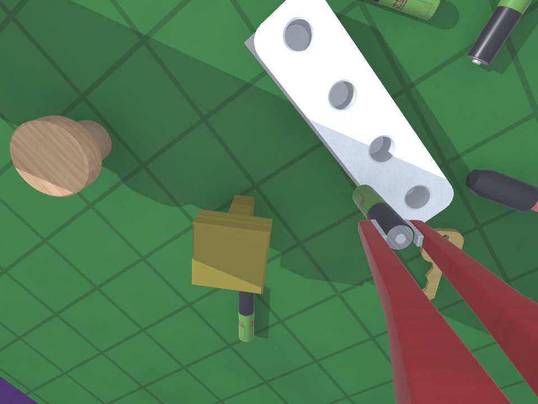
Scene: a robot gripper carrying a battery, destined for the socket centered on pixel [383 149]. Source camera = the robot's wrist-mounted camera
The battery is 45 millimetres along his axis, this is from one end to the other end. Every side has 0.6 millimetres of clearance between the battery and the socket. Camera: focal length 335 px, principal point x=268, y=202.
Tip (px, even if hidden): x=363, y=195
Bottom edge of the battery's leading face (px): x=362, y=205
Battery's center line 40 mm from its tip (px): x=395, y=232
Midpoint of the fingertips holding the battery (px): x=388, y=223
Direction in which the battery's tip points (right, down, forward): [-0.02, -0.36, 0.93]
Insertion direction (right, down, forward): [-0.01, -0.36, 0.93]
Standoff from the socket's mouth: 1.6 mm
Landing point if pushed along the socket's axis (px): x=362, y=193
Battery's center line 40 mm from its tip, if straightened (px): x=393, y=233
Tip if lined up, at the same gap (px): x=384, y=150
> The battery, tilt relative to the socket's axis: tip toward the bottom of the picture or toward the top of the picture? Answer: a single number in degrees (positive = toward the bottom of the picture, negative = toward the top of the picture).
+1
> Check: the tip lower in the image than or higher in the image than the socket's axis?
Lower
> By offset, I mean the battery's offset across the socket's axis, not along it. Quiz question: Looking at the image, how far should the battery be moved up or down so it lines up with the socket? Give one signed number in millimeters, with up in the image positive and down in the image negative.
+21.0 mm
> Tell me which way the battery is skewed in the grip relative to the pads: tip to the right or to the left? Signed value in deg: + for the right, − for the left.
-1
